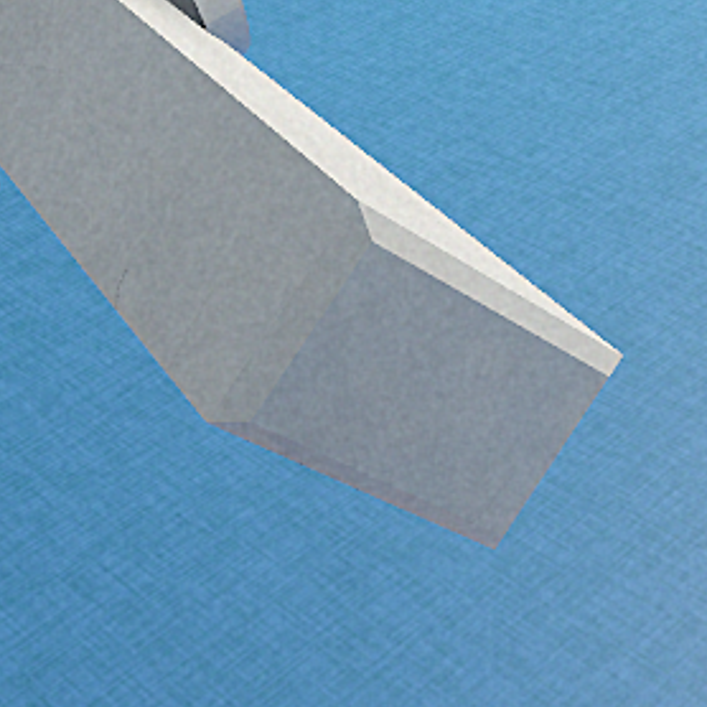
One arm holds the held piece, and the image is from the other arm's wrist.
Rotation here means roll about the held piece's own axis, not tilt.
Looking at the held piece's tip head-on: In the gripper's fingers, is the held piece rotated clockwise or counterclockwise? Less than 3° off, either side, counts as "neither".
counterclockwise
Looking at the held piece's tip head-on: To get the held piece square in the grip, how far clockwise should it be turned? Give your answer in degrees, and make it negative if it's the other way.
30
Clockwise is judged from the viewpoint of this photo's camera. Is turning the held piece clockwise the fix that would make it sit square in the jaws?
yes
